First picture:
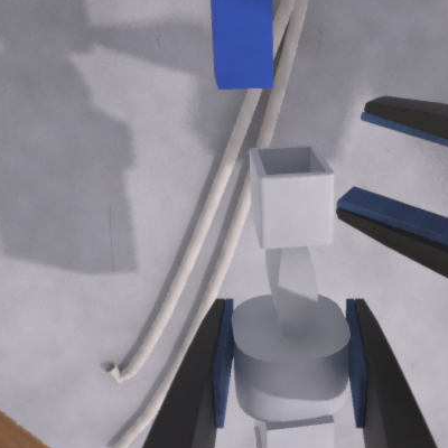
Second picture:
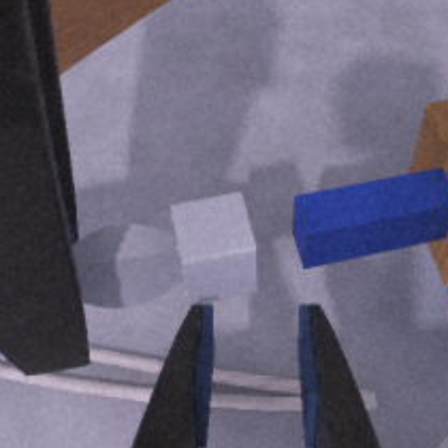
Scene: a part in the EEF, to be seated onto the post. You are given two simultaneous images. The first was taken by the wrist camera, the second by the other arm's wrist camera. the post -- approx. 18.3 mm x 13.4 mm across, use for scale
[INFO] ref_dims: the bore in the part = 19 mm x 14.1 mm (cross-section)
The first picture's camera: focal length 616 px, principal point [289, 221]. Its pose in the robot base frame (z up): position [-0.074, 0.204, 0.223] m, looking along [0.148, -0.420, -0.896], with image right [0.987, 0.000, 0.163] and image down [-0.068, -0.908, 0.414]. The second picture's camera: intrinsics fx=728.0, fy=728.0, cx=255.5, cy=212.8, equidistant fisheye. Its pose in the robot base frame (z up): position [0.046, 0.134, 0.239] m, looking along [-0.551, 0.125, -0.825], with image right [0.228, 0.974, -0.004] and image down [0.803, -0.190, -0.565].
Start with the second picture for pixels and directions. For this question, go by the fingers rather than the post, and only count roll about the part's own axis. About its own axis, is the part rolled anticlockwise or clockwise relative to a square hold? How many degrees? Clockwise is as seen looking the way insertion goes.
9 degrees clockwise
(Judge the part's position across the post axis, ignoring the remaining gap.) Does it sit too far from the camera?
No.
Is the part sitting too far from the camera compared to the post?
No
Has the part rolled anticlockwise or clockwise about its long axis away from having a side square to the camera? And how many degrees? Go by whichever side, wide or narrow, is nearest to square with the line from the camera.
32 degrees anticlockwise
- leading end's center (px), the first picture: [289, 160]
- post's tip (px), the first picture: [242, 80]
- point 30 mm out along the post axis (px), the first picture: [246, 189]
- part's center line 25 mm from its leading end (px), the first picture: [289, 250]
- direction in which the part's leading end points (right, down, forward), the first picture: [0.00, -0.91, -0.42]
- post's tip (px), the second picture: [299, 233]
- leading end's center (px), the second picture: [249, 242]
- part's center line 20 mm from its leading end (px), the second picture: [172, 258]
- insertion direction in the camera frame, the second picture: [0.97, -0.19, 0.13]
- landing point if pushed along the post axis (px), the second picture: [311, 230]
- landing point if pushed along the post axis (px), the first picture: [289, 93]
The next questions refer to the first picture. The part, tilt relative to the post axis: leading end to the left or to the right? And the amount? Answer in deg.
0 degrees
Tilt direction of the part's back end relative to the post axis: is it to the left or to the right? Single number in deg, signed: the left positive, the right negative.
0
